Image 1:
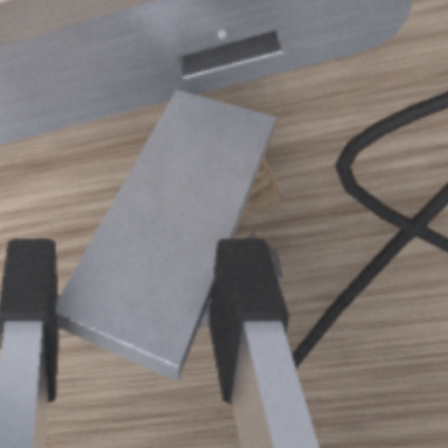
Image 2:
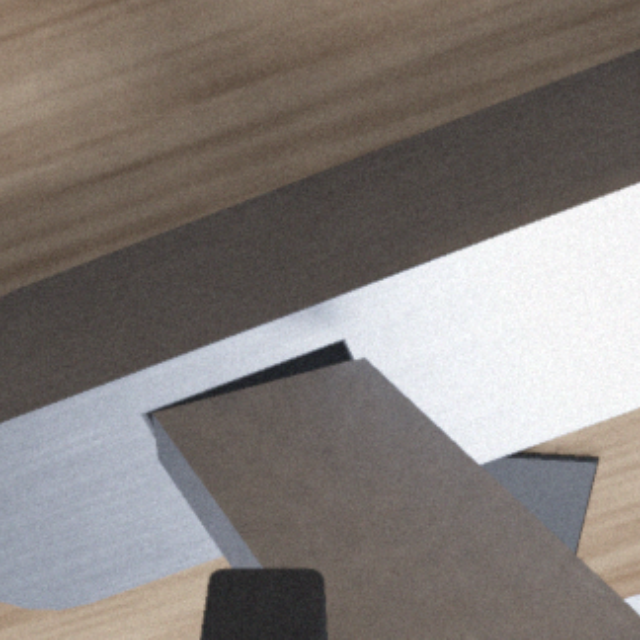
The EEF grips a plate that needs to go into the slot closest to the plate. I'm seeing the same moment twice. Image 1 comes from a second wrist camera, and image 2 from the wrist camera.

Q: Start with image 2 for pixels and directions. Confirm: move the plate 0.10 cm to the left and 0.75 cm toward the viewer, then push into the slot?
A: Not yet. That move goes the wrong way. Tilt the plate's tail end 21 degrees to the left and 10 degrees away from the viewer, pivoting on its tip. Turn it 20 degrees anticlockwise, as seen from its tail end. Shift the plate 0.10 cm to the left and 0.75 cm away from the viewer. Then push it straight in.
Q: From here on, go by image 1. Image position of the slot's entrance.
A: (228, 55)
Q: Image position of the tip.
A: (224, 110)
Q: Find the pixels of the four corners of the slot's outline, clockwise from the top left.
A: (177, 58), (276, 31), (281, 51), (184, 77)
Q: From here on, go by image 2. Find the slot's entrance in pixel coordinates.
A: (253, 398)
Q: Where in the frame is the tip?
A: (262, 406)
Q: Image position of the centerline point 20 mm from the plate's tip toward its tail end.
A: (344, 500)
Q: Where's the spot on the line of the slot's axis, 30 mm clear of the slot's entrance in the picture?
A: (255, 596)
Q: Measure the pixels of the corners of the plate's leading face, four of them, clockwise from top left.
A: (151, 412), (364, 356), (367, 400), (157, 458)
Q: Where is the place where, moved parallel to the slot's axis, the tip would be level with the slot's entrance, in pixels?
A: (261, 339)
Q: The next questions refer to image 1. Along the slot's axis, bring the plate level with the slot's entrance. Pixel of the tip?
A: (220, 82)
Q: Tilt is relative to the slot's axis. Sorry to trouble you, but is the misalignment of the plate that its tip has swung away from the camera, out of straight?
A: No
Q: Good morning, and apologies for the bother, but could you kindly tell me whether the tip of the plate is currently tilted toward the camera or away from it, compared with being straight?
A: Toward
